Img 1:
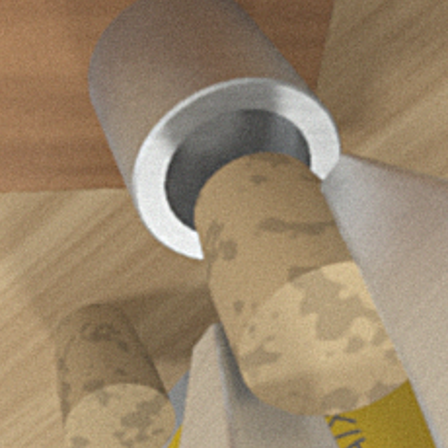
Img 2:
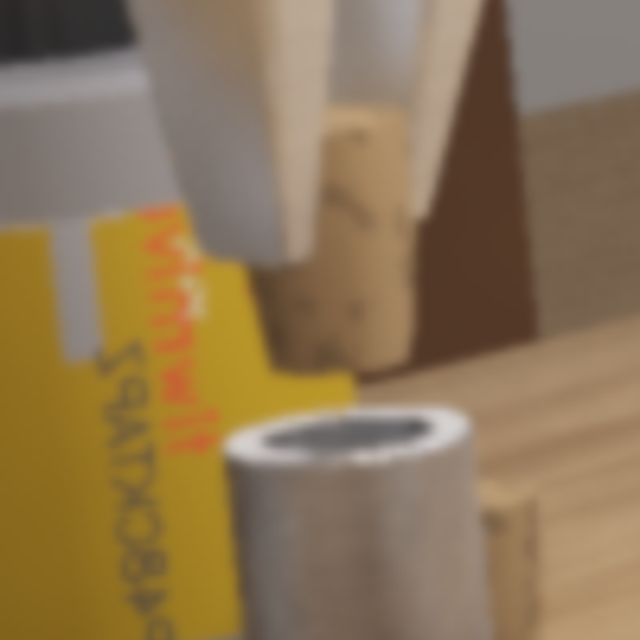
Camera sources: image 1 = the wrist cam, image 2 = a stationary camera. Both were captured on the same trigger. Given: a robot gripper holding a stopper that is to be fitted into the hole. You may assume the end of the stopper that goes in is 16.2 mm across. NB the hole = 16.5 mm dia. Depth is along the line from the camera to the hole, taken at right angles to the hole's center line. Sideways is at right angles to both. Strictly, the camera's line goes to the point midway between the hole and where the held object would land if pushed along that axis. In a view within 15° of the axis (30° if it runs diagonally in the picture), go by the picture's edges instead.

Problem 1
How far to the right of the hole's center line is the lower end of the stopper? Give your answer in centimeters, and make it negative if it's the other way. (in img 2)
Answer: 0.0

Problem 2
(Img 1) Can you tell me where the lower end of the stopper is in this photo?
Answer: (256, 207)

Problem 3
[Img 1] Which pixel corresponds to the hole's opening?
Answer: (237, 175)

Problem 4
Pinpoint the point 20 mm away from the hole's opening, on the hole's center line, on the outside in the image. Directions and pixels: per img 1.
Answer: (298, 276)

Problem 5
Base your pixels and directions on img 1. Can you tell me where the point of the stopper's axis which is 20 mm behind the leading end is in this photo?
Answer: (323, 319)

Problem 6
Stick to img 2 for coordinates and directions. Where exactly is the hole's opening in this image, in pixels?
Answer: (347, 433)

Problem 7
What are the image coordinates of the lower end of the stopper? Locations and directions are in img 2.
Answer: (339, 361)

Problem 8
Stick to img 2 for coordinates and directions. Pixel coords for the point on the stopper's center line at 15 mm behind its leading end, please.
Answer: (324, 207)

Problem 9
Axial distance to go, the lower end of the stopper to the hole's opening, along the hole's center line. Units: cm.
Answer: 0.7 cm

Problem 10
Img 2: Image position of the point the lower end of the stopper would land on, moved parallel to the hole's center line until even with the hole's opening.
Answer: (347, 433)

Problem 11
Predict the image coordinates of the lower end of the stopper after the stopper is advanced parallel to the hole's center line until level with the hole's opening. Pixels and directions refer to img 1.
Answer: (237, 175)

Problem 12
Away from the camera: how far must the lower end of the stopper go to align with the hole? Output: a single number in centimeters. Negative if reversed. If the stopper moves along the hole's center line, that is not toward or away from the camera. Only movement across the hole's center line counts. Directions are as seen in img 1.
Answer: 0.0
